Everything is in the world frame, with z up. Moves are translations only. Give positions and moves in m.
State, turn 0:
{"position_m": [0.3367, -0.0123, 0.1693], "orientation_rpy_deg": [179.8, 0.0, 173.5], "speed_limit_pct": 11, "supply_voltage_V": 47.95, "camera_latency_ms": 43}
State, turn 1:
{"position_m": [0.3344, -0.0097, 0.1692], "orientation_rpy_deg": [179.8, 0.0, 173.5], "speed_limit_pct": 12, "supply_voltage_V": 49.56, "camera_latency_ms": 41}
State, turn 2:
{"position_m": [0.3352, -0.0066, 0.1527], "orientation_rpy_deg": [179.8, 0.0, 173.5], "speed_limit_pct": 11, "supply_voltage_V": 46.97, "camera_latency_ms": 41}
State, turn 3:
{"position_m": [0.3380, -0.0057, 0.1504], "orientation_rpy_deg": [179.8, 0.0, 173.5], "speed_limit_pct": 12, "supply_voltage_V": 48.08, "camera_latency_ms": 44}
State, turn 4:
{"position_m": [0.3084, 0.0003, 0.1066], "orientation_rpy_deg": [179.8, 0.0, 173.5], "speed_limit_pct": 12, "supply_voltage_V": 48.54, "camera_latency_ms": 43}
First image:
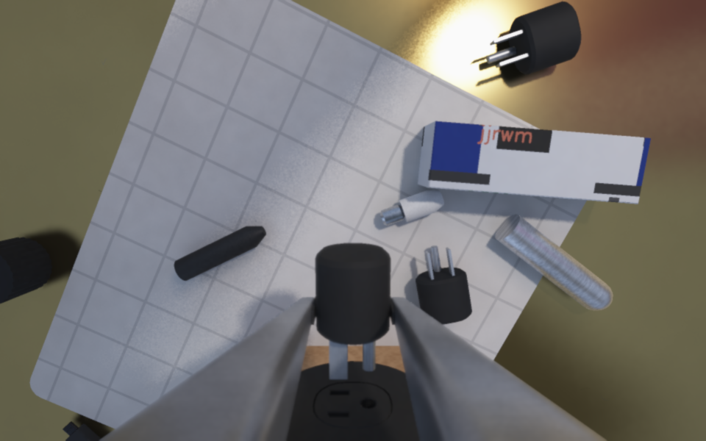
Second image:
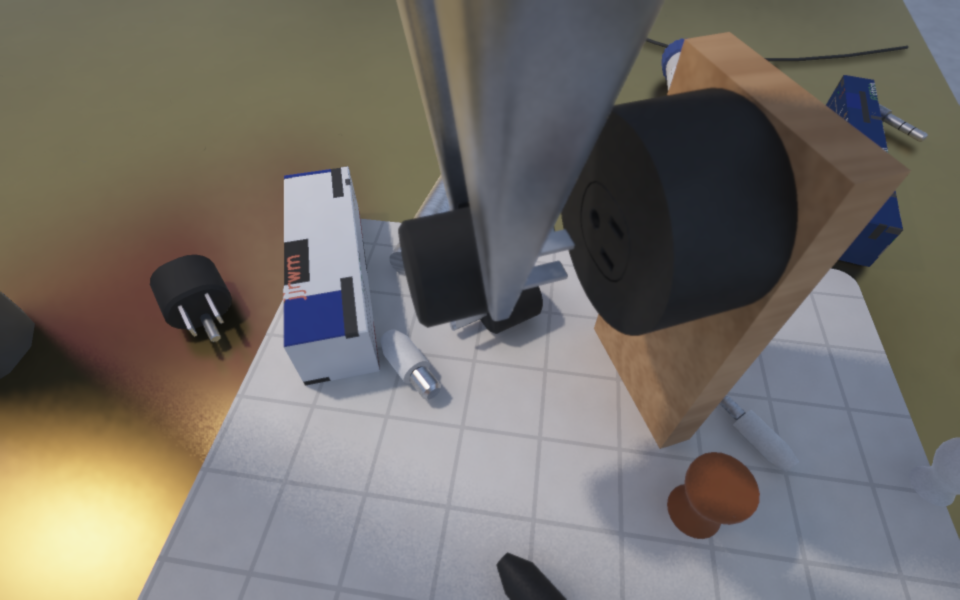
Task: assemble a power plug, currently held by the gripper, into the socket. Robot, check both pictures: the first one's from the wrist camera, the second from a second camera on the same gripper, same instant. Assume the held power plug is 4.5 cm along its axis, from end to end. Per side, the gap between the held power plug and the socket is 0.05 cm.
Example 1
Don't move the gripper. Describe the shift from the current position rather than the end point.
[0.0000, 0.0000, 0.0000]
